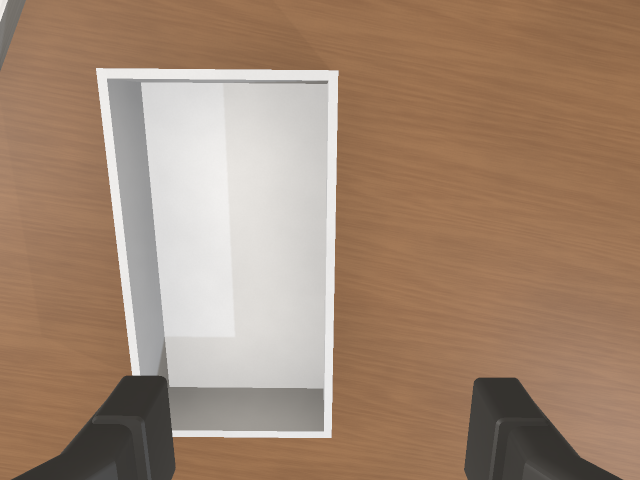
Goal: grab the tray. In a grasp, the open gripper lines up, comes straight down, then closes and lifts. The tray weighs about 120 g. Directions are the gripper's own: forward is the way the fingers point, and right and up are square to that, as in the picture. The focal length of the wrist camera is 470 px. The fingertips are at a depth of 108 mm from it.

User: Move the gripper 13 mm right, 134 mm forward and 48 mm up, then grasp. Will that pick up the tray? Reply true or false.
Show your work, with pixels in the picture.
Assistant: Open fingertips: (277, 152) and (421, 153)
Their height above the table: 22 mm
Way in: clear.
The fingers overlap it by 19 mm from their tips.
Width at the pads: 4 mm
Once gripped, the pads press on it head-on.
Weight: about 120 g
Center of mass: (237, 256), 73 mm horizontally from the middle of where it's gripped
The pads can hold that.
Answer: true
